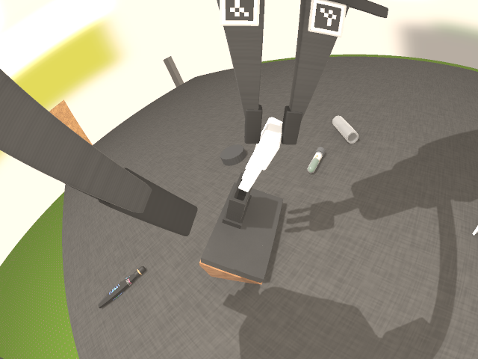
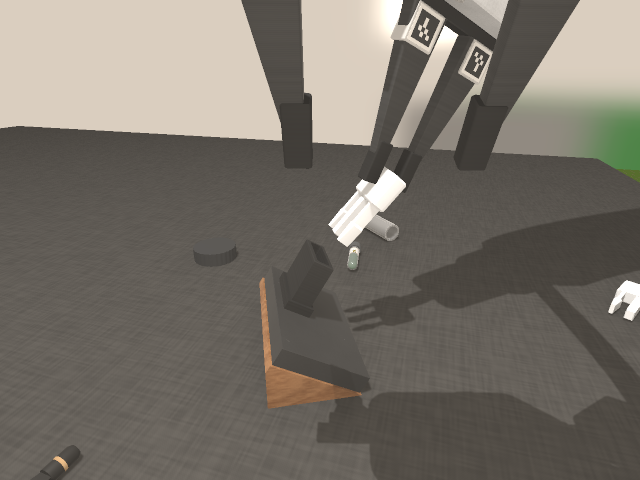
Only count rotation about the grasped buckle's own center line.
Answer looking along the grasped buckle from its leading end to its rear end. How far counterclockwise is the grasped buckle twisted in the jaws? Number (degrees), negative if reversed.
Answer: +15
